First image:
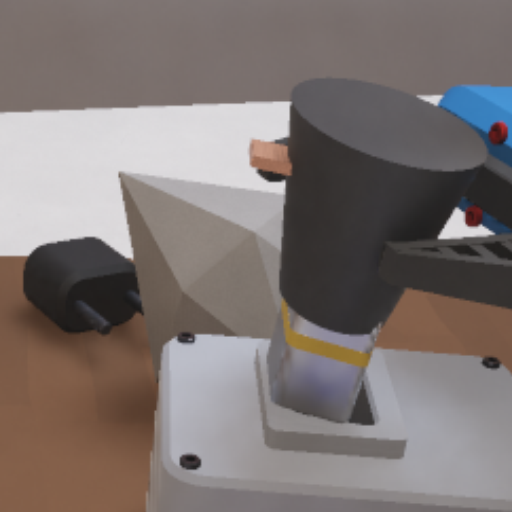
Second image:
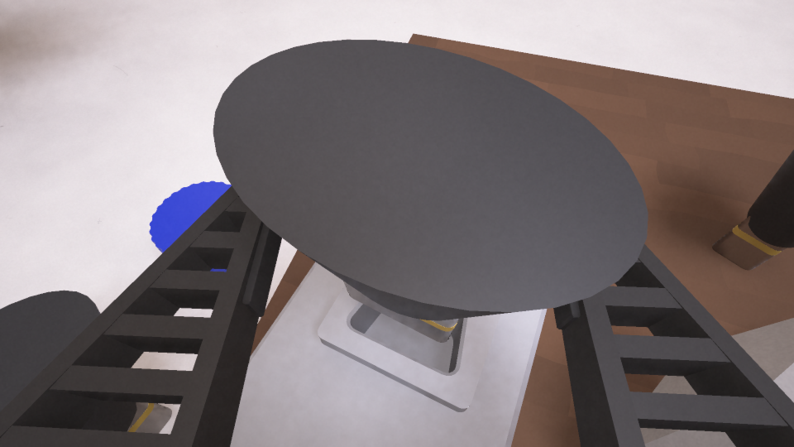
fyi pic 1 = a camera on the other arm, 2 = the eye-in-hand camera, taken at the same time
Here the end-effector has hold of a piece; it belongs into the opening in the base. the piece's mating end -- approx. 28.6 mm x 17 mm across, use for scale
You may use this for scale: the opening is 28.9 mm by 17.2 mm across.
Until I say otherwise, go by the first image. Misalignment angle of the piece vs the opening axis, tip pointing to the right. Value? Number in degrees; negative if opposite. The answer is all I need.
-7
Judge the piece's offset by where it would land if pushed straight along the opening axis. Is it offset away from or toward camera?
Toward
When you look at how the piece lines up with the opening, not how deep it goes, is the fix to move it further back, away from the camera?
Yes
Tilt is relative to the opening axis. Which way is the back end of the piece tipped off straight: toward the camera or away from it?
The back end is tipped away from the camera.
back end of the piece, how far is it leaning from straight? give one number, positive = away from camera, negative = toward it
+3°
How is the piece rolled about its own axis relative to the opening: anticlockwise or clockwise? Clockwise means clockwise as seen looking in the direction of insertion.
clockwise
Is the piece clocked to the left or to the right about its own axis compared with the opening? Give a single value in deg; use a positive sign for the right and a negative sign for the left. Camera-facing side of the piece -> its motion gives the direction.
-2
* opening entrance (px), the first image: (328, 387)
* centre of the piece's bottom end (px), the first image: (305, 387)
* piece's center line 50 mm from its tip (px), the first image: (373, 165)
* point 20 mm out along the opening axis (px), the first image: (343, 304)
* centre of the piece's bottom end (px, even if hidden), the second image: (408, 292)
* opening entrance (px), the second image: (412, 318)
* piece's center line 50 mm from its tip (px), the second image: (411, 186)
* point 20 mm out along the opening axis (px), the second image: (416, 283)
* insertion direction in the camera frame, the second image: [-0.01, 0.58, 0.82]
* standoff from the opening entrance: 1.5 mm
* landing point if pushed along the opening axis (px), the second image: (408, 294)
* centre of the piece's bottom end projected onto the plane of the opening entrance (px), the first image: (304, 393)
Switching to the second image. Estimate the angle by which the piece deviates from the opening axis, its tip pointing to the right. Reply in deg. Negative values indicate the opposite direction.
1
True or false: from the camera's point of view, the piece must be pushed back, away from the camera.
False
